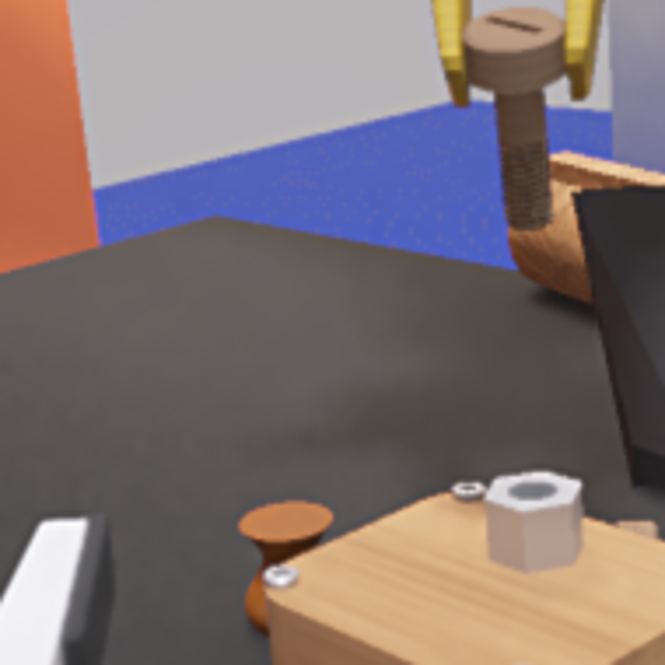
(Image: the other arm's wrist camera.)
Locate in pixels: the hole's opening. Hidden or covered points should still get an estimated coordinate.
x=532, y=490
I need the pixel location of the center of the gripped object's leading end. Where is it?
x=529, y=219
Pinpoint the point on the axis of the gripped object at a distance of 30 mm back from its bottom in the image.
x=514, y=42
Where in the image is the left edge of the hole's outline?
x=507, y=491
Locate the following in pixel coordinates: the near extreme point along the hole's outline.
x=533, y=500
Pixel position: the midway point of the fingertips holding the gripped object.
x=516, y=86
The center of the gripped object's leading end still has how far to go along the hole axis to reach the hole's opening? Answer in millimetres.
48.4 mm
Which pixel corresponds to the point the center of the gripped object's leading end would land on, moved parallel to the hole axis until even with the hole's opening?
x=545, y=503
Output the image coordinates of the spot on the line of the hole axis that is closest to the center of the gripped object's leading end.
x=516, y=212
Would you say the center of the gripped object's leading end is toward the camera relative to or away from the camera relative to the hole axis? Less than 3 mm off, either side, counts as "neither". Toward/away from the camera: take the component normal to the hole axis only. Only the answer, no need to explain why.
toward
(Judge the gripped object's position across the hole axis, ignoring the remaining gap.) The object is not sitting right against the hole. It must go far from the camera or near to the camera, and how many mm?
Far from the camera, by 5.9 mm.
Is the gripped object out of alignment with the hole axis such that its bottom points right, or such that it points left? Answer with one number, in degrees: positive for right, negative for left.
1
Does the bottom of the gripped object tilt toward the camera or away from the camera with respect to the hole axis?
away
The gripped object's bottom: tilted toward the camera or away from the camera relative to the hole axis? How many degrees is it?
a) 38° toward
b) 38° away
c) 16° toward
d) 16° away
d
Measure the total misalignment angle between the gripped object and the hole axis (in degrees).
16°
